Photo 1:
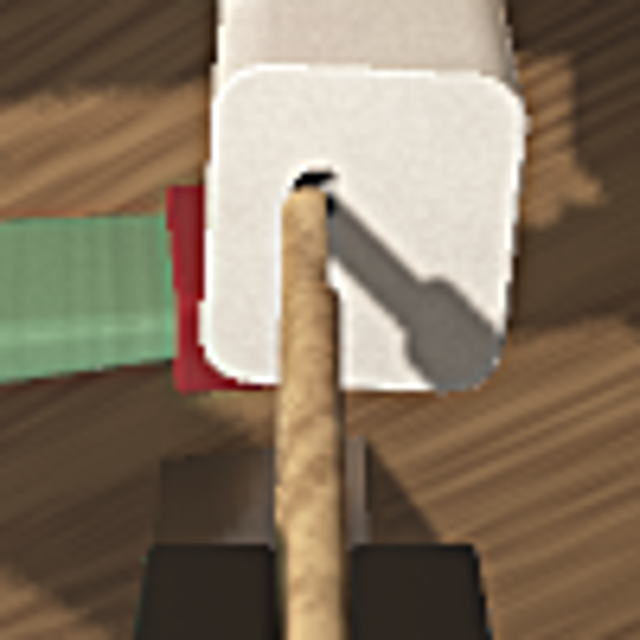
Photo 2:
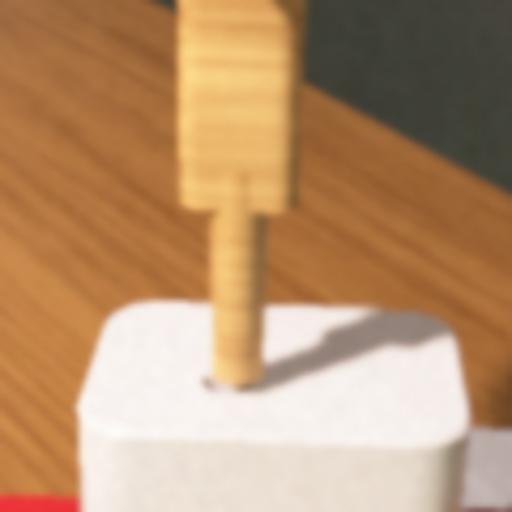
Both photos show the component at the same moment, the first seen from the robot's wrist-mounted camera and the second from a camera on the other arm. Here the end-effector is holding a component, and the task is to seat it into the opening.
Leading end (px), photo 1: (308, 209)
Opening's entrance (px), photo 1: (320, 192)
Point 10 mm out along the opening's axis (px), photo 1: (321, 271)
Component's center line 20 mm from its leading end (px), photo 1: (310, 382)
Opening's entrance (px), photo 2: (228, 382)
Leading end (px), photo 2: (237, 374)
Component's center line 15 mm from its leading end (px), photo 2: (239, 198)
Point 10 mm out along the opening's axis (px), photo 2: (228, 269)
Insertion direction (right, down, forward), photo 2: [-0.02, 0.89, 0.45]
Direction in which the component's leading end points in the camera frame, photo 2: [-0.02, 0.89, 0.45]
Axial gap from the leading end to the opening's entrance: 0.12 cm
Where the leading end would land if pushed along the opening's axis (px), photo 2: (237, 387)
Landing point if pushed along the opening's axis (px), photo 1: (308, 200)
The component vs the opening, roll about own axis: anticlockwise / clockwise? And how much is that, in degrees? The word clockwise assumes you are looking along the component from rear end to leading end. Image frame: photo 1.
Hard to tell from this view: probably between 23° clockwise and 5° anticlockwise. A closer look or another angle would help.
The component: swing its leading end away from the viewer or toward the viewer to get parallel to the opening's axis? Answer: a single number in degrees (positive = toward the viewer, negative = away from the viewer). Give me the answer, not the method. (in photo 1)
0
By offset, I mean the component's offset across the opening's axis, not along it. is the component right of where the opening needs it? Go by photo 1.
no
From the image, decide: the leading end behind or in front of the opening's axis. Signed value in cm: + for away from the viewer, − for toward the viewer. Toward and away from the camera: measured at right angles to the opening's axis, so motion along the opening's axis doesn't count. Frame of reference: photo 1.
0.08
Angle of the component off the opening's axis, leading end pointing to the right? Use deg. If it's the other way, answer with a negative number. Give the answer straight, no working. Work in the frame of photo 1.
0
